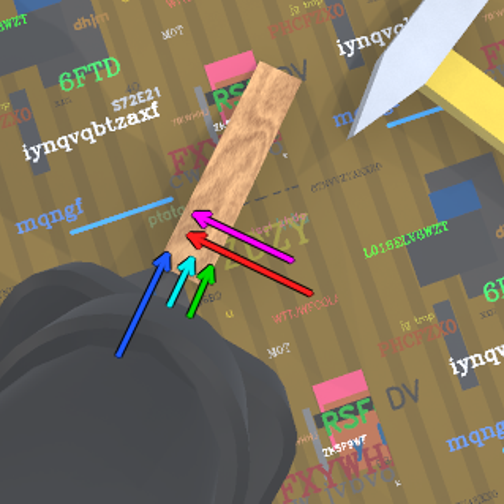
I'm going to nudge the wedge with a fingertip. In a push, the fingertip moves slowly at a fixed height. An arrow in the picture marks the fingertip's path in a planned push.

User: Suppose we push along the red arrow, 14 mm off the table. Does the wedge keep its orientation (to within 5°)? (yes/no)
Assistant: no

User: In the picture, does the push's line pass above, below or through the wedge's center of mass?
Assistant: Below it

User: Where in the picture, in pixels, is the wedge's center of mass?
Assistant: (219, 197)

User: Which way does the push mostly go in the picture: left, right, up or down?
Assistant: left
